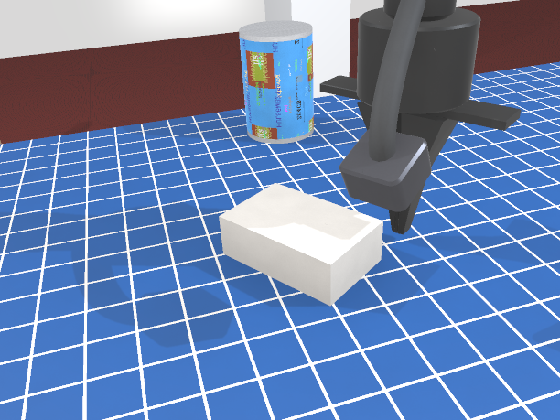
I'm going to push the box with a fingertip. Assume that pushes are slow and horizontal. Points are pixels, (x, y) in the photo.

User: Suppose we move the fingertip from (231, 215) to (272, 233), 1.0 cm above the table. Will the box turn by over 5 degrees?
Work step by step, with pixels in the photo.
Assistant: In the photo, it goes mostly right.
The center of mass is at (300, 238). Projected to the push's height, it's at (300, 245).
The push's line passes through the center of mass.
Pushing right, through the center of mass, slides it with almost no turn.
Answer: No.
